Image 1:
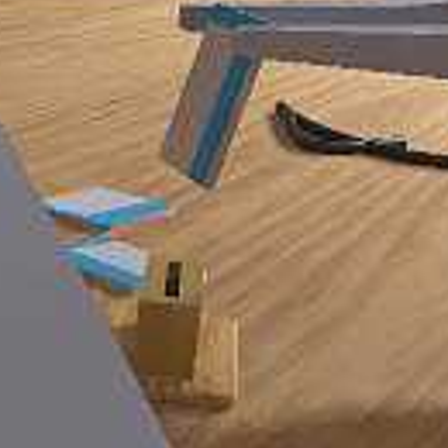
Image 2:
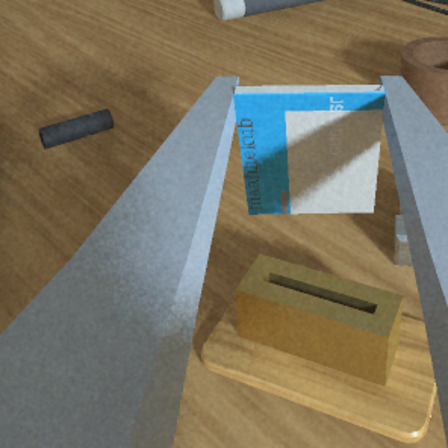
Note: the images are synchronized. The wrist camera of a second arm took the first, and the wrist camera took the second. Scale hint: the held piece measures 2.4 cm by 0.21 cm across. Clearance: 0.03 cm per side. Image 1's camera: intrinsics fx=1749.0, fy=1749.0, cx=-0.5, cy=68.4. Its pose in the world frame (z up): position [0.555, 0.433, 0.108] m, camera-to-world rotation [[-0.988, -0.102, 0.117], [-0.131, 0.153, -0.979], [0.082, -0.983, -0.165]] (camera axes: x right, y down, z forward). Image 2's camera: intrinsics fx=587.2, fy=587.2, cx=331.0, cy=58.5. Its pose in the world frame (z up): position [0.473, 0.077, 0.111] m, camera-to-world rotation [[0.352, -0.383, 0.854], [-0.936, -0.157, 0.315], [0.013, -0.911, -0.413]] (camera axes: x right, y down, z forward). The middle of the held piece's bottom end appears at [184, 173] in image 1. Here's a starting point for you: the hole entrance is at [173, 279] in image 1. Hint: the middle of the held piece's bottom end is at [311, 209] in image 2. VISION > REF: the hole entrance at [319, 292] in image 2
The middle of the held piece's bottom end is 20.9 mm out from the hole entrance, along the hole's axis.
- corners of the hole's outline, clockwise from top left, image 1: [168, 261], [182, 262], [178, 298], [163, 296]
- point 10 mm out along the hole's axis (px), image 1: [178, 228]
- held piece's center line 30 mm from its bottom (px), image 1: [241, 23]
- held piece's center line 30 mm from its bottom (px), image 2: [309, 98]
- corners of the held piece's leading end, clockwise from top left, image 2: [249, 206], [372, 203], [373, 212], [248, 215]
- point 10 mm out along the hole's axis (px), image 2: [319, 255]
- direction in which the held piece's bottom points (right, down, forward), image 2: [-0.01, 0.76, 0.64]
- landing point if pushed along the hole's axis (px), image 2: [311, 290]
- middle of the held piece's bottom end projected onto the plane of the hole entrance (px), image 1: [173, 281]
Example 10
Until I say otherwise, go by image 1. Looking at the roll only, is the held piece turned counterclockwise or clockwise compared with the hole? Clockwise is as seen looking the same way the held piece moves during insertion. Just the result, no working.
counterclockwise
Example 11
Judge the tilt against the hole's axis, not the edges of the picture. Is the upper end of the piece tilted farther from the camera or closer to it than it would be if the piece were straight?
farther
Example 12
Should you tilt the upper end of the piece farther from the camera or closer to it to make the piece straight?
closer
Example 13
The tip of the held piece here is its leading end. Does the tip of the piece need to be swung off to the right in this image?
Yes.
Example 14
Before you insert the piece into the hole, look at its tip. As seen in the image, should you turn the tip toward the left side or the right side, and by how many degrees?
The right side, 15 degrees
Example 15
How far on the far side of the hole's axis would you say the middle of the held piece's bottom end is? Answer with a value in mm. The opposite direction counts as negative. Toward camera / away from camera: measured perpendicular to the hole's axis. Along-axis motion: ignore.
-1.7
